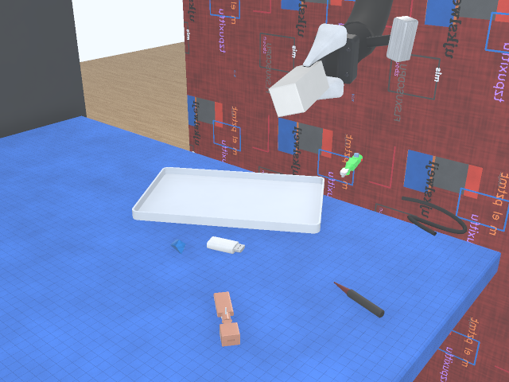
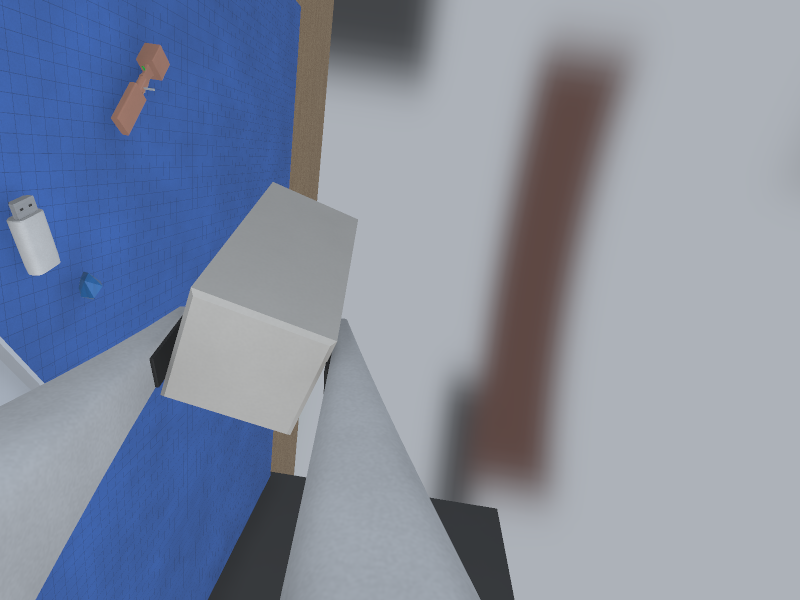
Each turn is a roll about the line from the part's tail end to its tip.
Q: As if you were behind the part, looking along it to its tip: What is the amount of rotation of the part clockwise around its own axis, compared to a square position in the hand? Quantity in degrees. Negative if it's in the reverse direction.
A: 19.9
